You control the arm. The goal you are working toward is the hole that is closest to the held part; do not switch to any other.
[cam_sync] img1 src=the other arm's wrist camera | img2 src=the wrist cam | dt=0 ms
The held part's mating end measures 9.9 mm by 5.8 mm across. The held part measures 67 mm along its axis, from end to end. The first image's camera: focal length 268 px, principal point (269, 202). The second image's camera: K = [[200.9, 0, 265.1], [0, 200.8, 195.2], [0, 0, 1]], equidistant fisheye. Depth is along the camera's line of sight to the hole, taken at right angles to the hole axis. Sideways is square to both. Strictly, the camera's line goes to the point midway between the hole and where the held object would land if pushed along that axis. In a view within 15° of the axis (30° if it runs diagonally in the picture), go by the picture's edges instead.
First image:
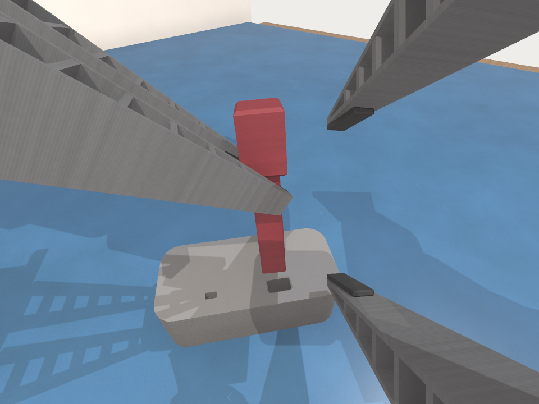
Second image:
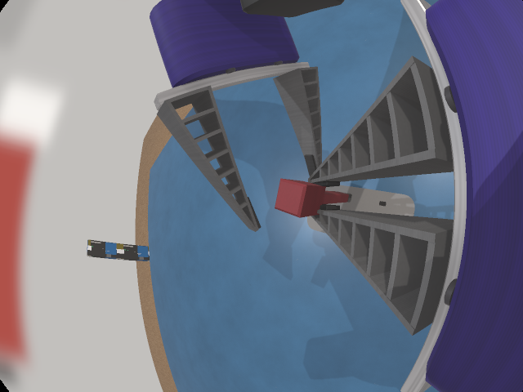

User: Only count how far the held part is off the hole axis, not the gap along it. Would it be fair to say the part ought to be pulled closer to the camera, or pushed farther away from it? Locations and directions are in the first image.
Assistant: pulled
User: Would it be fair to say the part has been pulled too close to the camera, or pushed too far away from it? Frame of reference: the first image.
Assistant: pushed
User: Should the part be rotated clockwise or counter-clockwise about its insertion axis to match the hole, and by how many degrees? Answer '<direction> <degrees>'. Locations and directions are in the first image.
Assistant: counter-clockwise 5
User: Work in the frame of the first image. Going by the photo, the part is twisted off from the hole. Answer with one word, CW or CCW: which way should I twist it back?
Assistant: CCW
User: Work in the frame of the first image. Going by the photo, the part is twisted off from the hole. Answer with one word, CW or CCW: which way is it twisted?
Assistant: CW
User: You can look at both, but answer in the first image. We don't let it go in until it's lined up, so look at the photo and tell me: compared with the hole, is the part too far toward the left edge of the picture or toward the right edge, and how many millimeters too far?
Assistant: Toward the left edge, 2.4 mm
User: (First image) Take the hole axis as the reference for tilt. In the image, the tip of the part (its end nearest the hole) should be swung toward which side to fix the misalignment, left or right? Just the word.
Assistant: left
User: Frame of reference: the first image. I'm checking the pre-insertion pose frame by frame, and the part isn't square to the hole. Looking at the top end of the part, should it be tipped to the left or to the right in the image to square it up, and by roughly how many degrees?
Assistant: To the right, about 4°
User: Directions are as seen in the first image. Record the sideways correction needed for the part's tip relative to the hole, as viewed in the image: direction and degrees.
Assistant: Left, 4°
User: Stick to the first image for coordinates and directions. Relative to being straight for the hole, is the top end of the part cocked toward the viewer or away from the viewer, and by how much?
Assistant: Away from the viewer, 10°
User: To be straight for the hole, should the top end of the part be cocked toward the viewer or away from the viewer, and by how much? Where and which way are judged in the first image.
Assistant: Toward the viewer, 10°
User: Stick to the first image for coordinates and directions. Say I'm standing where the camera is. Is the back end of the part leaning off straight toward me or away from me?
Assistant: Away
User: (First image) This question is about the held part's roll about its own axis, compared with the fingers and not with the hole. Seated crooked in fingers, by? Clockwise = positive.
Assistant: +14°
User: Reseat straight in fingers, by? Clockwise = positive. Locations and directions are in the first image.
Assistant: -14°
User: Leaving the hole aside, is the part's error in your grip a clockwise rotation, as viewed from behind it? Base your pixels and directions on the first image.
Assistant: Yes
